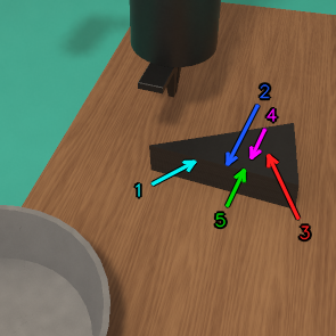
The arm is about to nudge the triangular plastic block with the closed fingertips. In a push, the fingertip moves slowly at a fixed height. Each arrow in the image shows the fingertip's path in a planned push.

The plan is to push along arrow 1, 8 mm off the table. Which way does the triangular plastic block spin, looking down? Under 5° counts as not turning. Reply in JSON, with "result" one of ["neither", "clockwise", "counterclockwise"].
{"result": "clockwise"}
